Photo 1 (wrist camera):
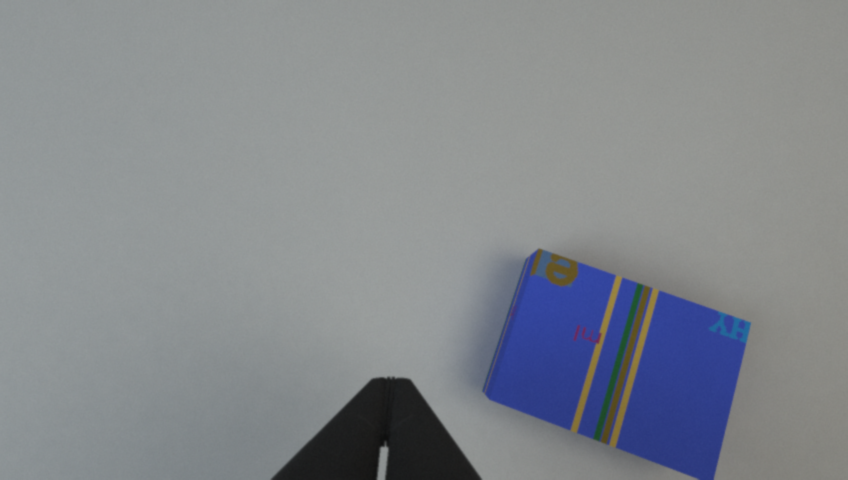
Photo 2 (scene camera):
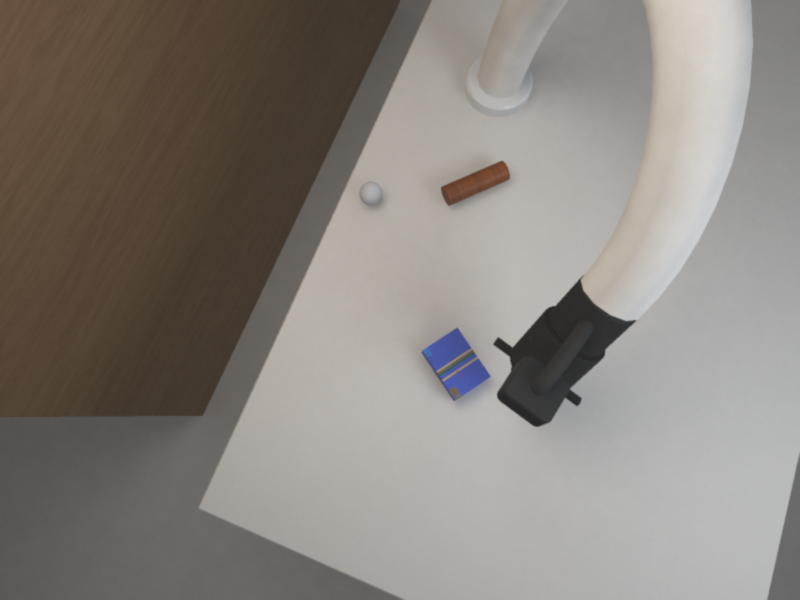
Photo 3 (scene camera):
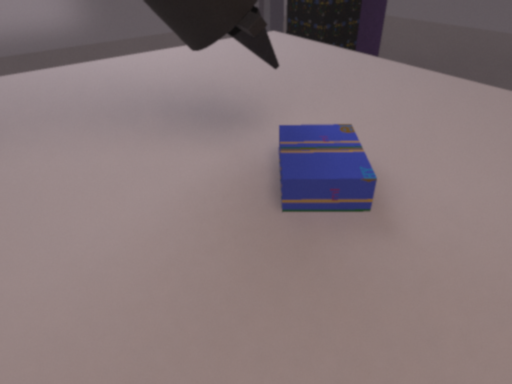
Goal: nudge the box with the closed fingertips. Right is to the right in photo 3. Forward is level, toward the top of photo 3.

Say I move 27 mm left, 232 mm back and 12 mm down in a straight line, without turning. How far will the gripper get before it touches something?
All the way
